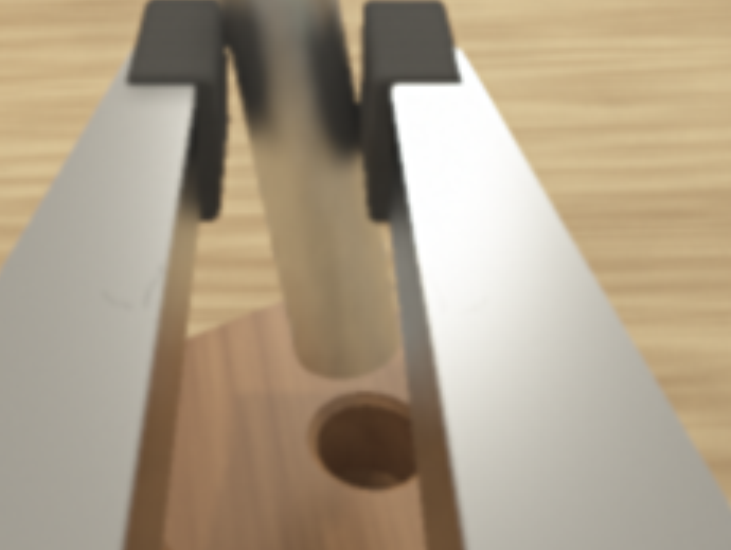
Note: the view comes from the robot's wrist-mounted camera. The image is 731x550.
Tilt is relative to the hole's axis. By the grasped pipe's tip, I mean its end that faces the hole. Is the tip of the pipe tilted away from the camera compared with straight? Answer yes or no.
no
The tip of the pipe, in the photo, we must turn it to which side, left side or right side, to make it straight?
left
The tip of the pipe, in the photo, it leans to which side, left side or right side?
right
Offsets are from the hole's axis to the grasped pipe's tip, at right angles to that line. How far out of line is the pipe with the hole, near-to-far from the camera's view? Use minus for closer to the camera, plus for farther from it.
+2.7 mm
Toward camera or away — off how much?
2.7 mm away from the camera.
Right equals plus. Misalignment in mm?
-3.5 mm
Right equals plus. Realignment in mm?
3.5 mm
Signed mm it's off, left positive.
3.5 mm
